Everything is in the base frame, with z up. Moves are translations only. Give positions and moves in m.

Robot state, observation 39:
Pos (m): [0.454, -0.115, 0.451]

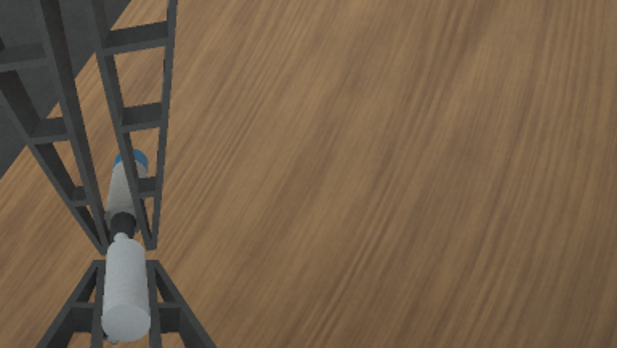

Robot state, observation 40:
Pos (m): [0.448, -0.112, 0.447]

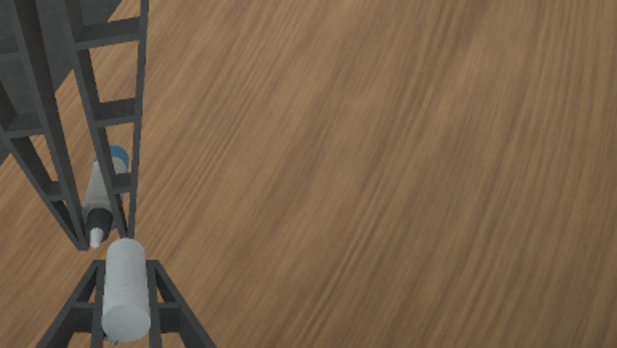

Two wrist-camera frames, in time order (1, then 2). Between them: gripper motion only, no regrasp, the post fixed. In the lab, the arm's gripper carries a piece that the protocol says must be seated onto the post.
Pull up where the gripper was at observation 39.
[0.454, -0.115, 0.451]

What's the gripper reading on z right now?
0.447 m
